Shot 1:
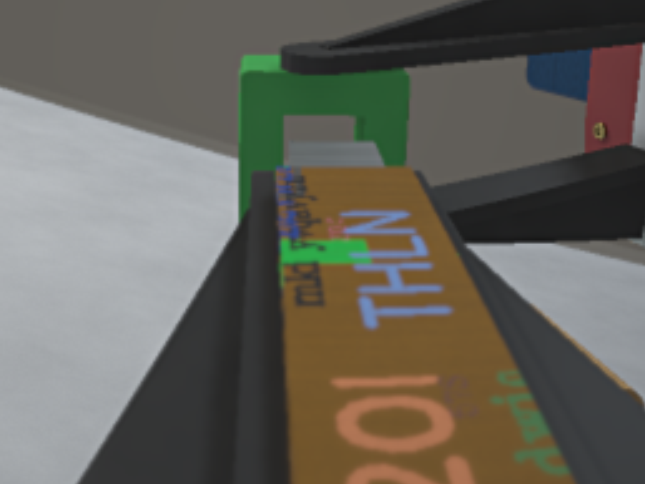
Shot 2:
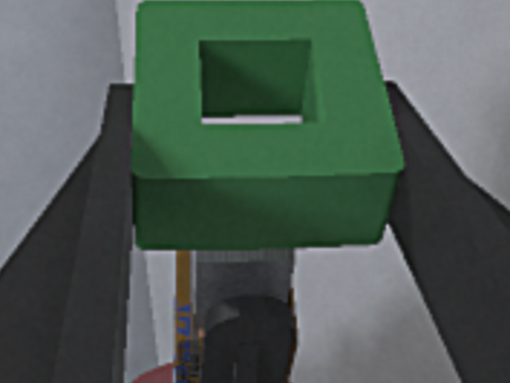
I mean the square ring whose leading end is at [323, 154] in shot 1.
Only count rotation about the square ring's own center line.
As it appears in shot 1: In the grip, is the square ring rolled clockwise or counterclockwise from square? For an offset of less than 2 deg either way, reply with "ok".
ok
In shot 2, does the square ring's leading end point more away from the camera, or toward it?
Away
